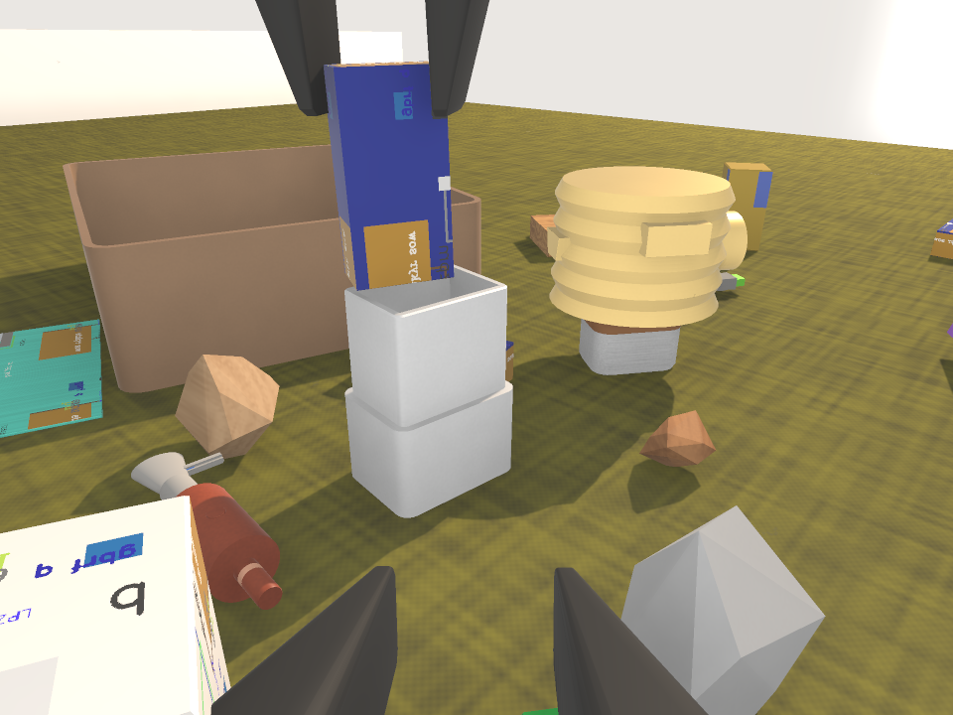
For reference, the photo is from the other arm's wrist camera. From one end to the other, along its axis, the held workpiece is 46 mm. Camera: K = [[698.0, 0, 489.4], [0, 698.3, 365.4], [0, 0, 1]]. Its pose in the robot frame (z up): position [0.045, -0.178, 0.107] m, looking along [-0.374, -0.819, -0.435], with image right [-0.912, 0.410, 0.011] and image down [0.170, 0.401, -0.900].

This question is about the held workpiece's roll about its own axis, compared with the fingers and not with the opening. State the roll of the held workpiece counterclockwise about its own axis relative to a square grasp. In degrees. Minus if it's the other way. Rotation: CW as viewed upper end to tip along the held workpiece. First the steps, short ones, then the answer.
Across its tip, its midline runs from [350, 281] to [445, 269]
Square in the fingers, that would run from [352, 273] to [446, 277]
So it's rolled about 32° counterclockwise
Answer: +32
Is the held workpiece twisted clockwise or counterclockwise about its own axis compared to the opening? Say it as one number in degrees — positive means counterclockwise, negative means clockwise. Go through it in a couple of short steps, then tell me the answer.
Across its tip, its midline runs from [350, 281] to [445, 269]
Matched to the opening, that would run from [356, 286] to [437, 265]
So it's rolled about 19° clockwise
Answer: -19
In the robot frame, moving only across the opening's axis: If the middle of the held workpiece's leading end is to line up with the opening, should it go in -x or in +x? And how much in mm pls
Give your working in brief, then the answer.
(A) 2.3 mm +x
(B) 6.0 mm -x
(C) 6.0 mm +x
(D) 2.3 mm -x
Move right ≈ 6.4 mm, along [-0.95, 0.31, 0.00]
Move away from the camera ≈ -0.4 mm, along [-0.31, -0.95, 0.00]
x: 6.4 × -0.95 + -0.4 × -0.31 = -6.0 mm
Answer: B
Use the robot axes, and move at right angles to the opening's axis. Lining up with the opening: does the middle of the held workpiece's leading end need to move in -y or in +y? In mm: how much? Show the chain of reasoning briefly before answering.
Move right ≈ 6.4 mm, along [-0.95, 0.31, 0.00]
Move away from the camera ≈ -0.4 mm, along [-0.31, -0.95, 0.00]
y: 6.4 × 0.31 + -0.4 × -0.95 = 2.4 mm
Answer: +y, 2.4 mm
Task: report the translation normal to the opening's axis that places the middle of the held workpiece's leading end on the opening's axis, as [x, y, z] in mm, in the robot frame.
[-6.0, 2.3, 0.0]
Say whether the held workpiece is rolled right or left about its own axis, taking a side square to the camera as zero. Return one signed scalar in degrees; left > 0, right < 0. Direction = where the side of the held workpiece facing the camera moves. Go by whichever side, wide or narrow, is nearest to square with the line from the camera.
-13
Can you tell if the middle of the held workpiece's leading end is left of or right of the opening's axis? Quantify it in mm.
Left, 6.4 mm
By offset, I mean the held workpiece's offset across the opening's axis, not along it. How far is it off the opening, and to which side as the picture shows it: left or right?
6.4 mm to the left
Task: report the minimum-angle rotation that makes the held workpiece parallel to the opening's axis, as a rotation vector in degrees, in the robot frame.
[-1, -1, 0]
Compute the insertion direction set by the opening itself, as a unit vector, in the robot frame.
[0.00, 0.00, -1.00]
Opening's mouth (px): [426, 287]
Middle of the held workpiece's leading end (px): [398, 275]
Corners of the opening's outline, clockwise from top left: [352, 289], [449, 265], [499, 285], [399, 313]
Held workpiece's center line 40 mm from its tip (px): [384, 93]
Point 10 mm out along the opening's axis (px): [425, 246]
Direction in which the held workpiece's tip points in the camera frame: [0.02, 0.90, 0.44]
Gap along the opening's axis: 3.0 mm
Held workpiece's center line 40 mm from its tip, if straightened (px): [390, 93]
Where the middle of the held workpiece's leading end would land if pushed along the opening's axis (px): [399, 287]
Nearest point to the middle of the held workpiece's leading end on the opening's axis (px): [426, 275]
